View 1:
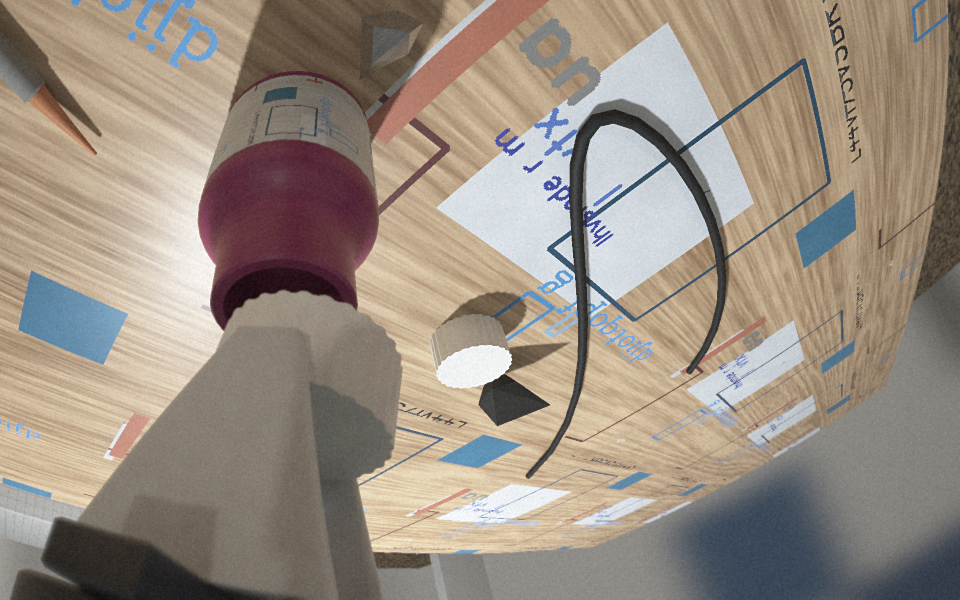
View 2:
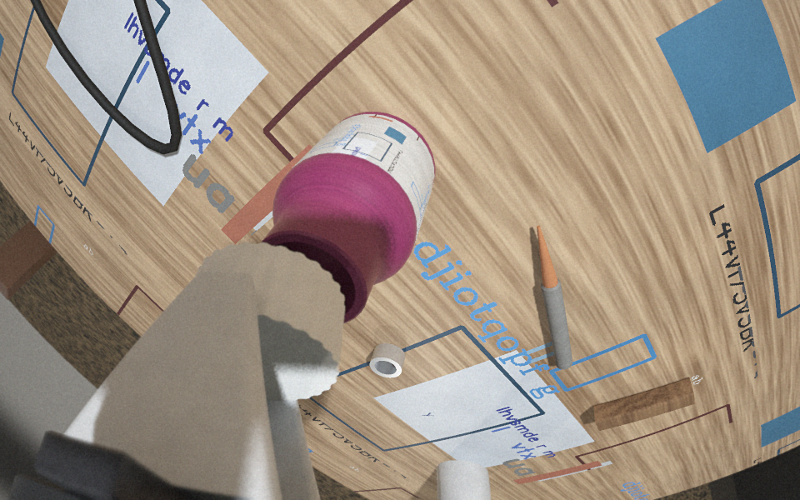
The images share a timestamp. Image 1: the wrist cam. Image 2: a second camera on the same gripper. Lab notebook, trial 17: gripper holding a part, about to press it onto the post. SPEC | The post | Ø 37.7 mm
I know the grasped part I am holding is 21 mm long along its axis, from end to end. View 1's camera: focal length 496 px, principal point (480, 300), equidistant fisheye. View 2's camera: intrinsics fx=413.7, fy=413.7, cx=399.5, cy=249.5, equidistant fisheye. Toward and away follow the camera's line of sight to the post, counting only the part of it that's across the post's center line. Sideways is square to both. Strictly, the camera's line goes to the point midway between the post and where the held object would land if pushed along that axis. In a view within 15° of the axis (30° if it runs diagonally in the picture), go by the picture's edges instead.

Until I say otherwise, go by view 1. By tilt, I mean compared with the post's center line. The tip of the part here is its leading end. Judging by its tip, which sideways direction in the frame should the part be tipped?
Left
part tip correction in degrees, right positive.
-14
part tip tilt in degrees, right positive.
14
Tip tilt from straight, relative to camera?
3° away from the camera.
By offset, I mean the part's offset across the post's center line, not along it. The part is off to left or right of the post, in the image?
Right
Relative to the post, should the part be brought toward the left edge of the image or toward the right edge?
It should be brought toward the left edge.
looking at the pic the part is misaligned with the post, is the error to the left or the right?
to the right
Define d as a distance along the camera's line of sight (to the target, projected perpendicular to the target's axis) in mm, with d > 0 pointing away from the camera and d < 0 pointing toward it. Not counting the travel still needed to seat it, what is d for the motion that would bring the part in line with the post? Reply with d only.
-1.9
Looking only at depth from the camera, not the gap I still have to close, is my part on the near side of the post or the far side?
It's on the far side.
